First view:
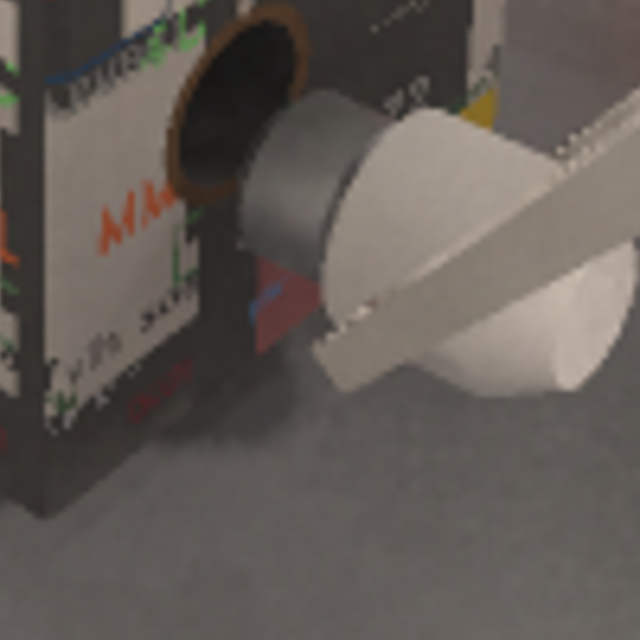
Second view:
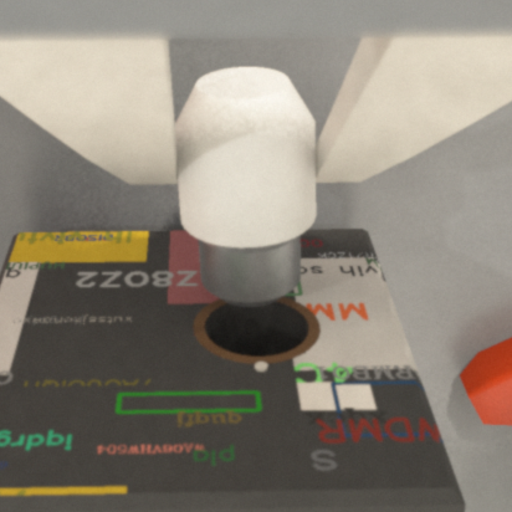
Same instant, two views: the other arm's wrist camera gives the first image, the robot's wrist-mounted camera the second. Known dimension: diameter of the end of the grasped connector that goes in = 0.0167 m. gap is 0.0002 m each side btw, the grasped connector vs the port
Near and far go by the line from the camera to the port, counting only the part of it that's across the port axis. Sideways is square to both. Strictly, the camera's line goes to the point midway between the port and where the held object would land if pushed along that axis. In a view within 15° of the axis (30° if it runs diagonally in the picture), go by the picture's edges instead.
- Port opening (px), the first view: [238, 103]
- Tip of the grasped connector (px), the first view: [274, 162]
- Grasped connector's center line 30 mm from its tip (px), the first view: [534, 285]
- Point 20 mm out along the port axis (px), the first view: [402, 190]
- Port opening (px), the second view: [256, 326]
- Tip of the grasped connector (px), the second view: [251, 287]
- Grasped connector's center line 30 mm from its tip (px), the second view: [244, 122]
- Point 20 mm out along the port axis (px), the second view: [258, 218]
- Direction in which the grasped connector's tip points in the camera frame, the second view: [0.05, 0.91, 0.42]
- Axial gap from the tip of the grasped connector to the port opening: 4.2 mm
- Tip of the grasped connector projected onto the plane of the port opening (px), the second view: [251, 309]
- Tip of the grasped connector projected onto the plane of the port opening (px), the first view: [241, 145]
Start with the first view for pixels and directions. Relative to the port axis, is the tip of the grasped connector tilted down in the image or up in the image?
Down
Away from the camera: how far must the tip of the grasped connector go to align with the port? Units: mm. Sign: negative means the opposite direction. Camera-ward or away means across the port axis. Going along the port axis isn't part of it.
-4.2
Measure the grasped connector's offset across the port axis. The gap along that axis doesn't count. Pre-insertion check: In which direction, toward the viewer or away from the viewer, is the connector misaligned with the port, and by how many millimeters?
Away from the viewer, 4.2 mm
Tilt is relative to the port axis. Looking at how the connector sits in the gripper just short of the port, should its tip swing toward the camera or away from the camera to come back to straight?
Its tip should swing 2° away from the camera.
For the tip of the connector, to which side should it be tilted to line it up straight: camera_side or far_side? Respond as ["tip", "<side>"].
["tip", "far_side"]
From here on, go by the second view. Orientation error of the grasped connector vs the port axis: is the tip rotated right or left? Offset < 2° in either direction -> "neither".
Right
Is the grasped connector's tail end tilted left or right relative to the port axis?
Left
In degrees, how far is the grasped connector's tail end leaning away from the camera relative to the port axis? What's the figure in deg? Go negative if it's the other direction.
-1
